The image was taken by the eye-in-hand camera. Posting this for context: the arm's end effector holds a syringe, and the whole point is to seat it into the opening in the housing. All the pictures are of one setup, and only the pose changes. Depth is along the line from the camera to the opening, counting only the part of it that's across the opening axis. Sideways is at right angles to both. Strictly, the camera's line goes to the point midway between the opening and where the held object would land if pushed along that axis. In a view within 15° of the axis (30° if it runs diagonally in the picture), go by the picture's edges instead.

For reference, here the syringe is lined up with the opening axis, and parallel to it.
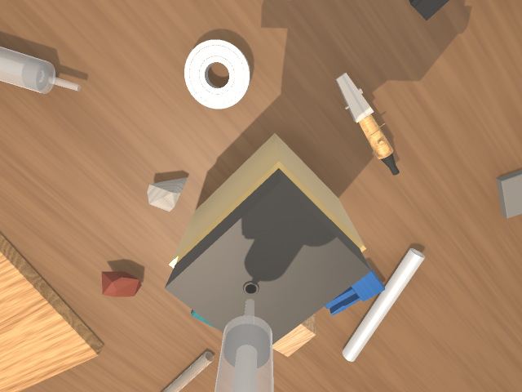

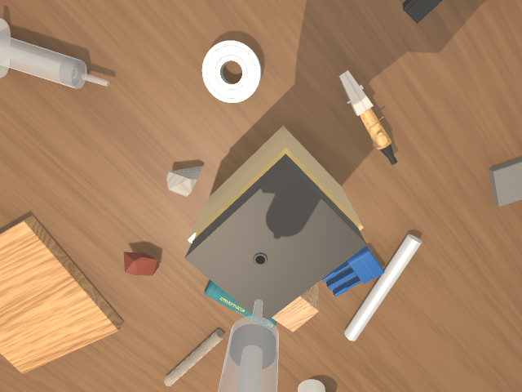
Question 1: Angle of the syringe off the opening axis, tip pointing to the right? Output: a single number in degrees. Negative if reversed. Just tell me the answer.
2
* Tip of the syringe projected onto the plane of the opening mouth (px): (261, 262)
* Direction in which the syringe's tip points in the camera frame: [0.07, -0.36, 0.93]

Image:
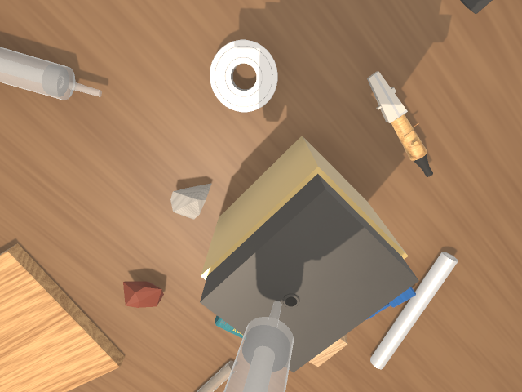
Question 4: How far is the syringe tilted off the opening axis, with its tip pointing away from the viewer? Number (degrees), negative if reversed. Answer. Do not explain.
1
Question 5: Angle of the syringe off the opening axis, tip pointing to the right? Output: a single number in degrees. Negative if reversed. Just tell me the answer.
11
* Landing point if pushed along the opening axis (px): (277, 301)
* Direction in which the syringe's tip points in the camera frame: [0.21, -0.35, 0.91]

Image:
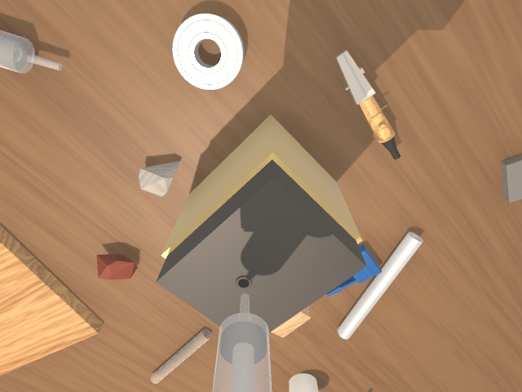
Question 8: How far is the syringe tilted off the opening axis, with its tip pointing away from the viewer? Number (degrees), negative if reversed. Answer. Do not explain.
2
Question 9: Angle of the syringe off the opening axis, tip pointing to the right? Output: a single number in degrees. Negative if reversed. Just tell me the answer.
-2
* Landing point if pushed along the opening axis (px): (246, 283)
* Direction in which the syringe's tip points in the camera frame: [-0.02, -0.42, 0.91]

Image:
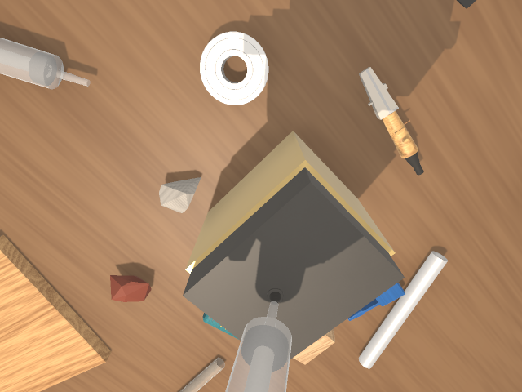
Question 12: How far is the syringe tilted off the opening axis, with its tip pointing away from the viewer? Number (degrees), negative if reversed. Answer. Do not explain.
1
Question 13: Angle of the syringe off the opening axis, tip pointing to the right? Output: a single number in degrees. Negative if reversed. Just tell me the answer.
9
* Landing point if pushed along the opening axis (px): (274, 303)
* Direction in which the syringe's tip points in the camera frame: [0.17, -0.35, 0.92]

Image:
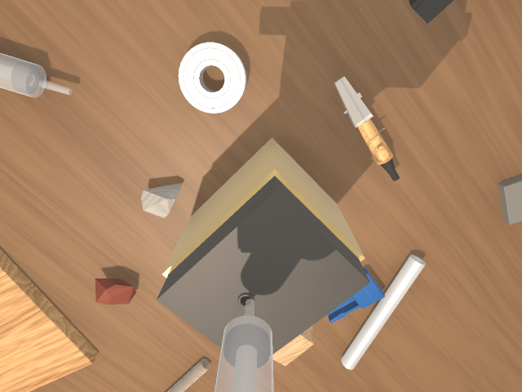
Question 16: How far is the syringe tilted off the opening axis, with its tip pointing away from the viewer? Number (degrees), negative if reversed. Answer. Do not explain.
0
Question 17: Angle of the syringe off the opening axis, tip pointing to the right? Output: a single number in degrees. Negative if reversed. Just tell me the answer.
0
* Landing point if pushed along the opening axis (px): (250, 297)
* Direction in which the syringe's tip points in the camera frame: [0.01, -0.36, 0.93]

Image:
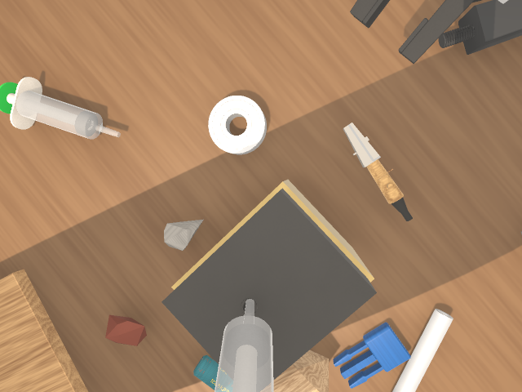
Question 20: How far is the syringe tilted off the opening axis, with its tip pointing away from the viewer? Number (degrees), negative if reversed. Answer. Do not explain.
-15
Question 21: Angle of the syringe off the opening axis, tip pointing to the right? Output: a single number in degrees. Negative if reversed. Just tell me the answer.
-12
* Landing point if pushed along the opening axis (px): (250, 301)
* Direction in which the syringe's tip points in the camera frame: [0.01, -0.36, 0.93]

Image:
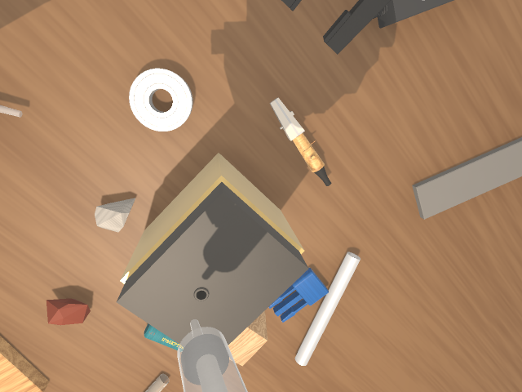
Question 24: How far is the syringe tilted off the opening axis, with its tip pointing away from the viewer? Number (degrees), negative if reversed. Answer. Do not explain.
7
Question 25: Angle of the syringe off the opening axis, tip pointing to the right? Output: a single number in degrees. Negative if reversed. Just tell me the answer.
-11
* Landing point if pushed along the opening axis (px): (196, 295)
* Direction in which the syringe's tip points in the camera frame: [-0.34, -0.18, 0.92]
